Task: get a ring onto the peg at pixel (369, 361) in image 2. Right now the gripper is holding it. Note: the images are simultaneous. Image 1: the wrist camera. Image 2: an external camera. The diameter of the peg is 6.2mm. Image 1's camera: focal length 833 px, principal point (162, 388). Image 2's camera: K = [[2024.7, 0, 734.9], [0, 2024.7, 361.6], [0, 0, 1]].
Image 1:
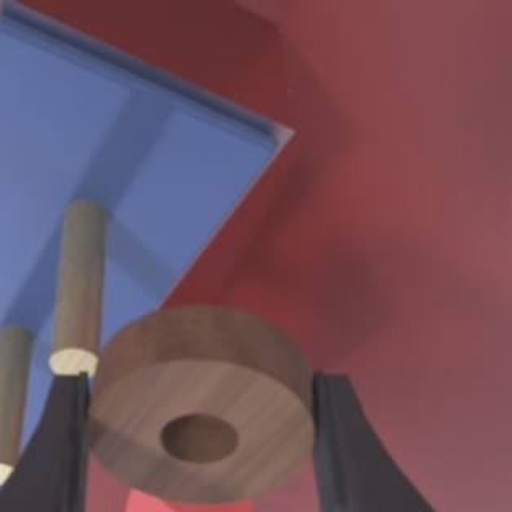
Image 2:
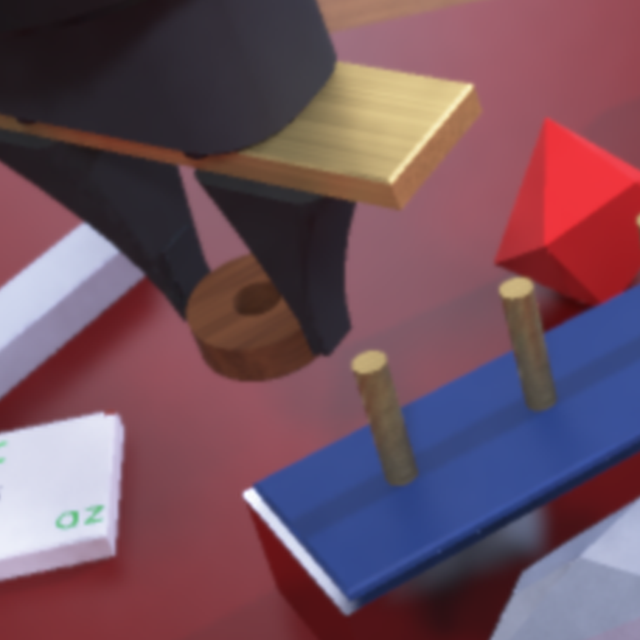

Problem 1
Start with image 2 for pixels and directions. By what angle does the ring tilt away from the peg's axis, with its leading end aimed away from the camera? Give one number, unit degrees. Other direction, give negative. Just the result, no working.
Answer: 7.1
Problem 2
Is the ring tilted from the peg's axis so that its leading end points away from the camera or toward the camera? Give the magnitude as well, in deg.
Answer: 7.1° away
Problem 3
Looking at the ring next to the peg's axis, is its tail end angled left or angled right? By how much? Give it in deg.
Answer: 1.8° left
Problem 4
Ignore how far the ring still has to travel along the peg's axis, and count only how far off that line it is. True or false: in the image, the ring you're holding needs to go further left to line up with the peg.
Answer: False
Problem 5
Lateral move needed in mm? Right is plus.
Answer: 14.9 mm
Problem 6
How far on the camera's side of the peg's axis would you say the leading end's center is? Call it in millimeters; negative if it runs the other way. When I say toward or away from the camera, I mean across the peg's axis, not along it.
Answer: -7.1
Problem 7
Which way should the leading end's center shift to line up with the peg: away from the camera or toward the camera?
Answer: toward
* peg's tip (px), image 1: (74, 364)
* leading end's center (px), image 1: (201, 383)
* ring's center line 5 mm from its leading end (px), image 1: (200, 416)
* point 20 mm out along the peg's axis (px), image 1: (63, 507)
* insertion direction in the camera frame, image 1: [0.00, -0.81, 0.59]
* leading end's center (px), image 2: (269, 332)
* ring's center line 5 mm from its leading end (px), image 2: (262, 312)
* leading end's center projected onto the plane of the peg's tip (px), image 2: (279, 363)
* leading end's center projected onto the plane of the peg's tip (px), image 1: (200, 334)
